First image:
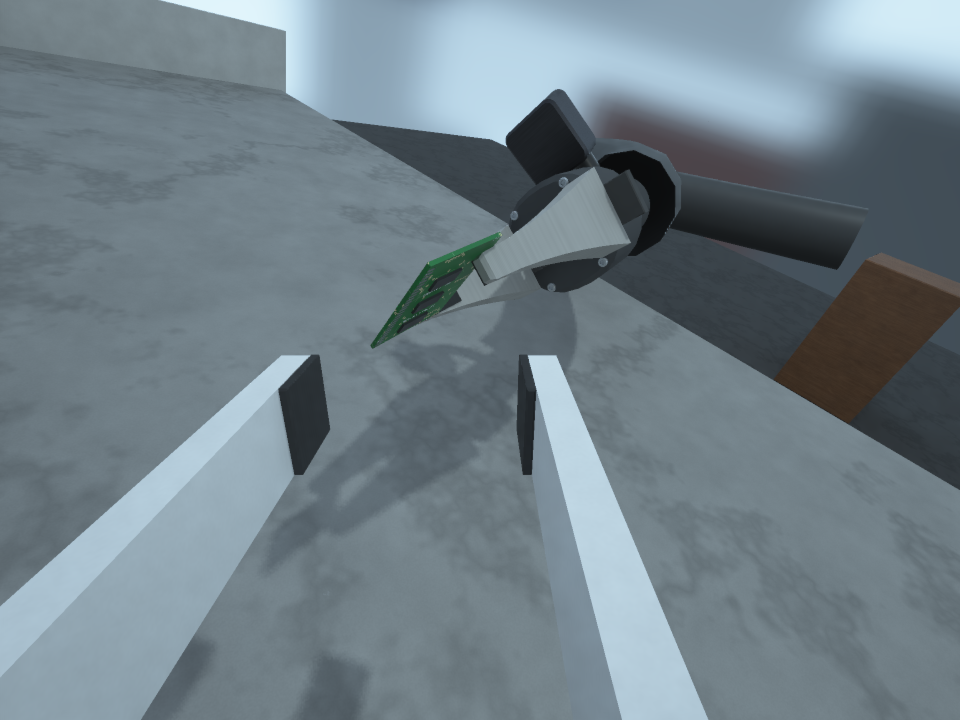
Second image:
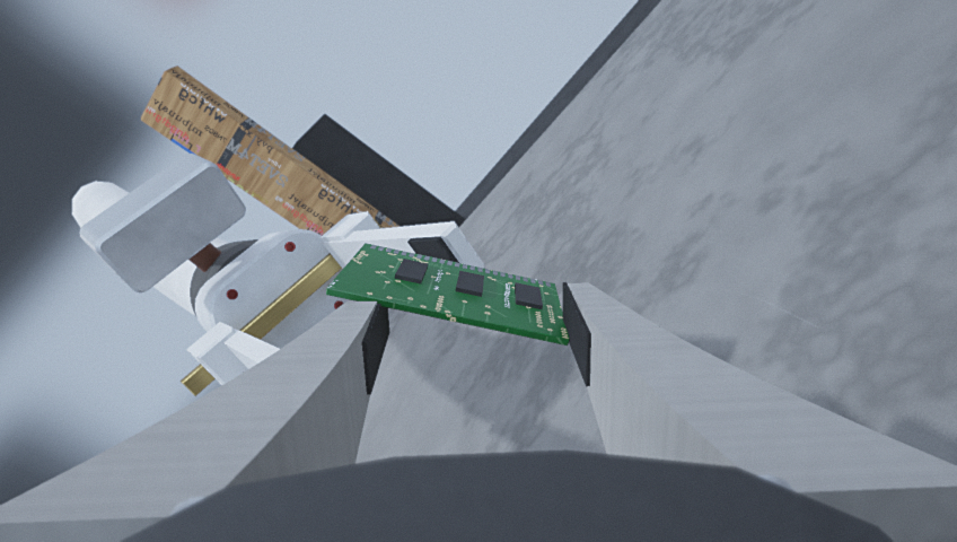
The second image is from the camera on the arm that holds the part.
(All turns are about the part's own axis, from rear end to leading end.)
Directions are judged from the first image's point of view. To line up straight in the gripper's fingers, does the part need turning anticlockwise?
No

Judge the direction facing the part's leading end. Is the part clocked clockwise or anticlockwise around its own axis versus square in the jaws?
Anticlockwise
